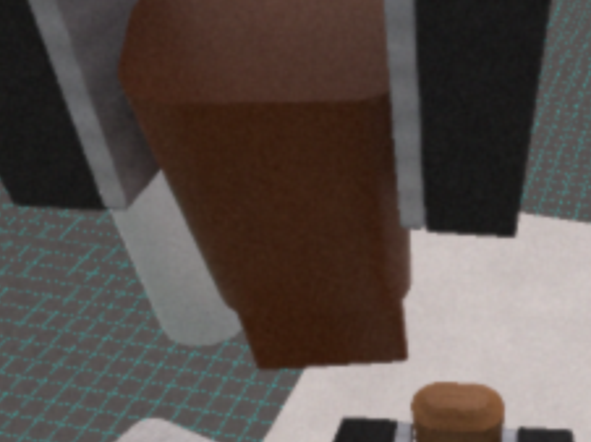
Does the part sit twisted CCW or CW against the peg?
It sits twisted 10° CCW.
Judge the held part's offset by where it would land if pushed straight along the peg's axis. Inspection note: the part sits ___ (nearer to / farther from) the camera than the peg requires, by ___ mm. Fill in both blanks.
Farther from, 3.1 mm
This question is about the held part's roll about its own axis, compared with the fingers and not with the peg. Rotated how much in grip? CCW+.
+10°
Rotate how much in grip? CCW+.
-10°
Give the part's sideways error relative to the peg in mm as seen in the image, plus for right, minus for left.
-13.3 mm
